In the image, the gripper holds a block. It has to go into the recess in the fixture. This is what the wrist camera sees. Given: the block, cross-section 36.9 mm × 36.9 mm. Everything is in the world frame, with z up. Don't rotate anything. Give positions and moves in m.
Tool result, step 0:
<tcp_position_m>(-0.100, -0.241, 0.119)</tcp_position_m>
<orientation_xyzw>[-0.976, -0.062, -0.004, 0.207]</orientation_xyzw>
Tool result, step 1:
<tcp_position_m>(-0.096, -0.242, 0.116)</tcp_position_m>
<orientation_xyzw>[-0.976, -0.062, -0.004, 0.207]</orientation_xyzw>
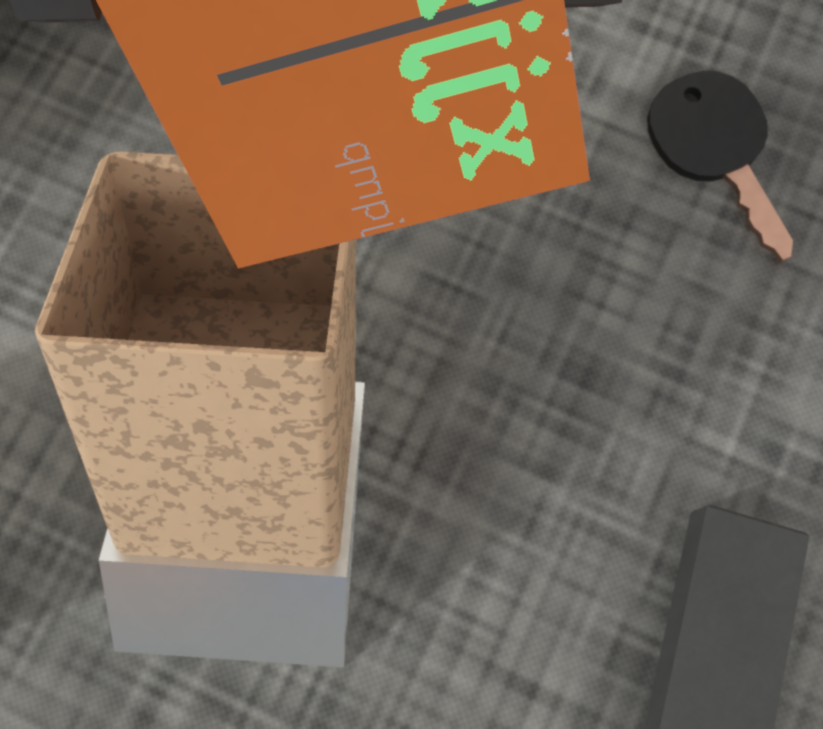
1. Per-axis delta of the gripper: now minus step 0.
(0.004, -0.001, -0.003)
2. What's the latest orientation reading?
[-0.976, -0.062, -0.004, 0.207]
